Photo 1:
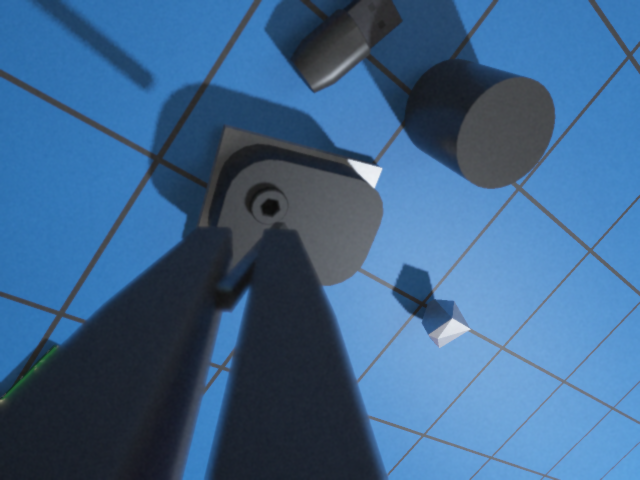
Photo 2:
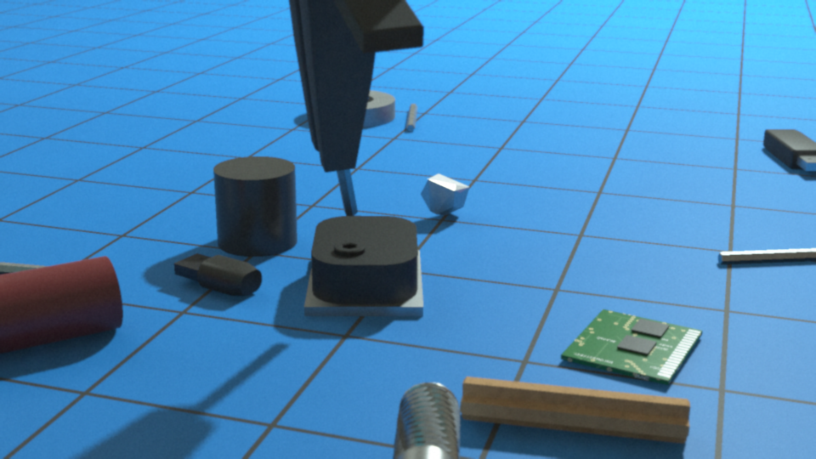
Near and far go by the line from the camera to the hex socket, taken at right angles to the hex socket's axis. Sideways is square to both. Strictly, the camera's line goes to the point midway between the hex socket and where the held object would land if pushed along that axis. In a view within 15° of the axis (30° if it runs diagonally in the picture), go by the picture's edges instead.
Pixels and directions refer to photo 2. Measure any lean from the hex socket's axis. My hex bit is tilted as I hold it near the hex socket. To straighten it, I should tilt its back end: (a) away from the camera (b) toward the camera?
a
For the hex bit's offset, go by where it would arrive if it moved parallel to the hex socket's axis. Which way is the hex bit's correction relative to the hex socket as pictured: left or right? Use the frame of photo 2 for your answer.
Left
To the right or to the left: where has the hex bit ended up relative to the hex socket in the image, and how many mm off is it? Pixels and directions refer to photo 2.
To the right, 0.7 mm
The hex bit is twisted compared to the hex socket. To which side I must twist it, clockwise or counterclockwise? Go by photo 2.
Clockwise
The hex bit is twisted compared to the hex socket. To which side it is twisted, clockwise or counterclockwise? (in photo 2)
Counterclockwise
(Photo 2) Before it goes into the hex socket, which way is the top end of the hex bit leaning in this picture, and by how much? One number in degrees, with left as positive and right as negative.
7.0°
